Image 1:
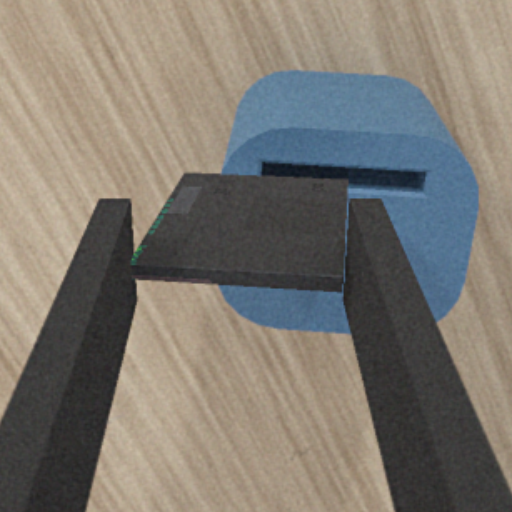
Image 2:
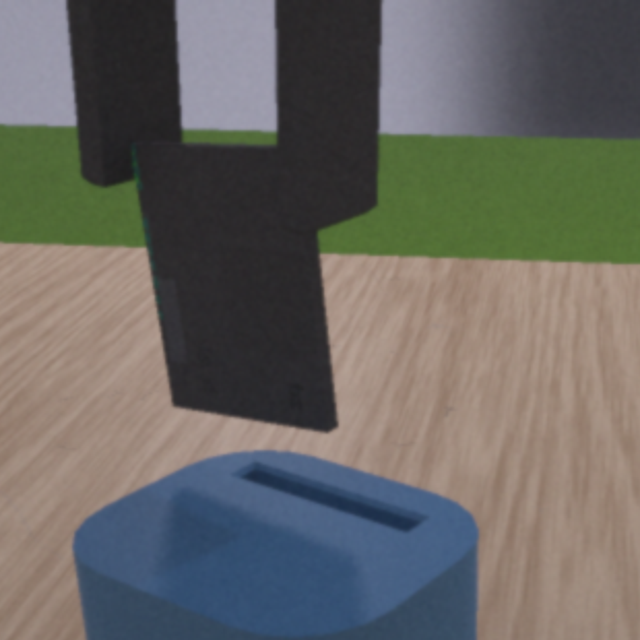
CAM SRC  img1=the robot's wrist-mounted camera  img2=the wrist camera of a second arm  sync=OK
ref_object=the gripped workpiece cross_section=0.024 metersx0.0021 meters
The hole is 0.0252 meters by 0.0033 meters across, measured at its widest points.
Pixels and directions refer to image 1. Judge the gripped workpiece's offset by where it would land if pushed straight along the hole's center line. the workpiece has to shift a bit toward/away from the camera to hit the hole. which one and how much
away, 2 mm
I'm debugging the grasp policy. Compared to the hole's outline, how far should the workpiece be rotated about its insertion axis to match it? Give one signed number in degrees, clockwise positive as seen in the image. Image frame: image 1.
3°
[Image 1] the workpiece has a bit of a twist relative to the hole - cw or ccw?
ccw
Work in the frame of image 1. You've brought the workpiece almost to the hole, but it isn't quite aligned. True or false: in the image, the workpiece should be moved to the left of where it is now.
False
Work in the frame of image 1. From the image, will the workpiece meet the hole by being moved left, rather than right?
No
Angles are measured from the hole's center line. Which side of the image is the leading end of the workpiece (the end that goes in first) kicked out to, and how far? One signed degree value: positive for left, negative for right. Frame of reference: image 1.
-5°
